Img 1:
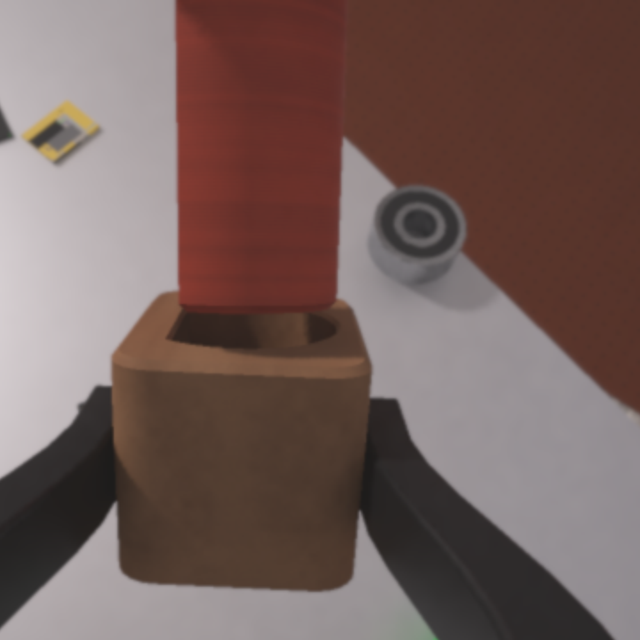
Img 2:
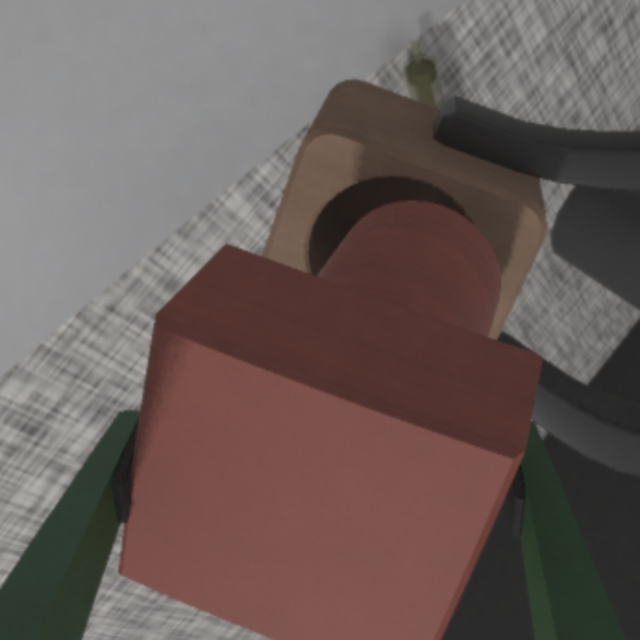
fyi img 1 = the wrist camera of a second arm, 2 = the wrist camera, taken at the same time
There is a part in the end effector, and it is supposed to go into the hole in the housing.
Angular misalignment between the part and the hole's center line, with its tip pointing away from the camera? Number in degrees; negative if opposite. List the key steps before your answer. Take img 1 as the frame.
If it were straight, the part would be seen about 77° from end-on
It's seen about 86° from end-on
Its back end leans 86 - 77 = 9° further from the camera, so its tip points nearer to the camera
=> -9
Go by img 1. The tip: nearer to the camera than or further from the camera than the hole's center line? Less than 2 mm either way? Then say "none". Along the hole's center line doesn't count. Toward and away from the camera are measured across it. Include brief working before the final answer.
Img 1: tip at (238, 306), hole at (238, 320)
Img 2: tip at (419, 276), hole at (392, 258)
Let g be the gap along the axis, d the offset away from img 1's camera, and s the offset to the right in img 1
s ≈ -0.1 mm
In img 1 it looks 2.4 mm out along the axis: 0.97 g + 0.24 d = 2.4
In img 2 it looks 5.8 mm across the axis (right is positive): -0.99 d + 0.12 s = 5.8
Solving: g = 3.9 mm, d = -5.9 mm
=> nearer
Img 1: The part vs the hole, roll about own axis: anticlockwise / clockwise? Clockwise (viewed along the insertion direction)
anticlockwise
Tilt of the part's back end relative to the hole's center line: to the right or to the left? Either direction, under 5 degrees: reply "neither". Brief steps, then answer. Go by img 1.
Tip at (238, 306)
30 mm back along its center line: (239, 112)
If it were straight, that would be at (243, 109)
The difference has a component of 3.4 px to the left
At about 6.52 px/mm, that's 3.4 / 6.52 = 0.5 mm
Its back end leans asin(0.5 / 30) = 1° that way, so its tip points to the right
=> neither
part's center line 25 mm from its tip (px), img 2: (390, 335)
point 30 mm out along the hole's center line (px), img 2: (378, 333)
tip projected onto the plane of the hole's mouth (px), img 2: (420, 268)
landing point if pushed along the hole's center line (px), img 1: (237, 329)
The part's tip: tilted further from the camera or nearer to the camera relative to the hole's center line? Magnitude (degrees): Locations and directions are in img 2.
0 degrees
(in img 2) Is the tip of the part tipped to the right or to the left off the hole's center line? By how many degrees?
9 degrees right
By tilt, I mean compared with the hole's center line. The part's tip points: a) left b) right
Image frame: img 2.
b
